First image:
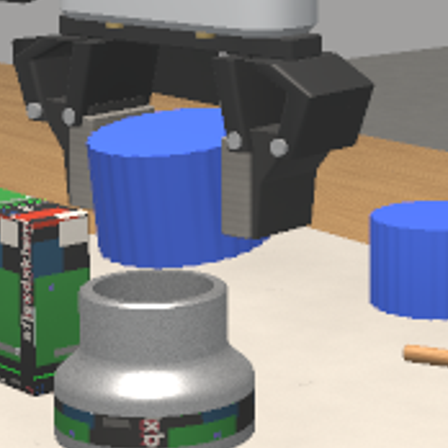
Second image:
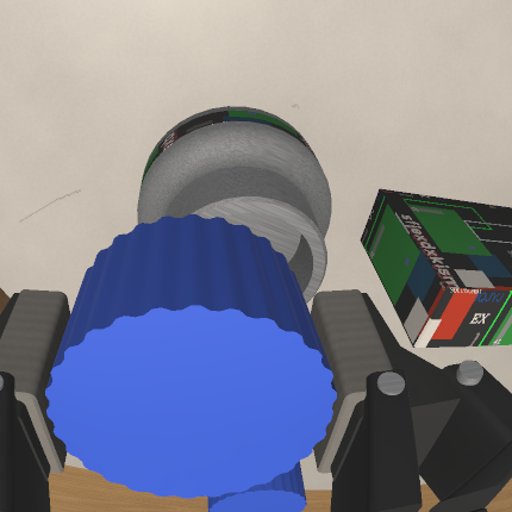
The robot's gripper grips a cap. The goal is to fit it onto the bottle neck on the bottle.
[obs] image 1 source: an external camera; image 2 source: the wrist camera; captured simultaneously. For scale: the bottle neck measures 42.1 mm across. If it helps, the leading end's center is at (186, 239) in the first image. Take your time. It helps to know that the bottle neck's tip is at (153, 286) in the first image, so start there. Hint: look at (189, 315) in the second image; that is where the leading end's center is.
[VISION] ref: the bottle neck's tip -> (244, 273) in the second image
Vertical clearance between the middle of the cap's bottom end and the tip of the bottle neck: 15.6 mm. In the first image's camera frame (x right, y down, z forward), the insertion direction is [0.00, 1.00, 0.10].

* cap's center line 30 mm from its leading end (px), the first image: (174, 135)
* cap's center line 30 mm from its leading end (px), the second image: (191, 417)
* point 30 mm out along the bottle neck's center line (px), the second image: (257, 365)
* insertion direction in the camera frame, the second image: [0.00, -0.41, 0.91]
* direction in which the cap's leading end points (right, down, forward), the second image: [-0.01, -0.29, 0.96]
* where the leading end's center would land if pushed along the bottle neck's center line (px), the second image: (190, 272)
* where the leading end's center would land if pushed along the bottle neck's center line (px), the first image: (186, 293)
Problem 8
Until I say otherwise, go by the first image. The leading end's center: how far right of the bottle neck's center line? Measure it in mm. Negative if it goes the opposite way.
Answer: 9
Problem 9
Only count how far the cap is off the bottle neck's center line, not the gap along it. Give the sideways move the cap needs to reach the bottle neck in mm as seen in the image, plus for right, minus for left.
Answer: -9 mm
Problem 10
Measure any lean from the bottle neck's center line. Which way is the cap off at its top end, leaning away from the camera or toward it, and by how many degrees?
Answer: Toward the camera, 5°
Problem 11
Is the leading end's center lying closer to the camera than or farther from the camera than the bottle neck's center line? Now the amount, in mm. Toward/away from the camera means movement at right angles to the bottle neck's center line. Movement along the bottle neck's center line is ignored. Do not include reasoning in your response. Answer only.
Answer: closer, 9 mm
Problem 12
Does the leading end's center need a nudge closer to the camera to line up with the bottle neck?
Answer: no
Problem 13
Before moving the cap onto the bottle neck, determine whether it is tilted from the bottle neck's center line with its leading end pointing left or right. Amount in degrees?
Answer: right, 5°
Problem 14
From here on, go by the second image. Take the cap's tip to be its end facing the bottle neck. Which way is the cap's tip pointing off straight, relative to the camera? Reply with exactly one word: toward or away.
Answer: away
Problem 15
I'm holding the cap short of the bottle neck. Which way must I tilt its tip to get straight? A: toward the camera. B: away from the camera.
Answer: A
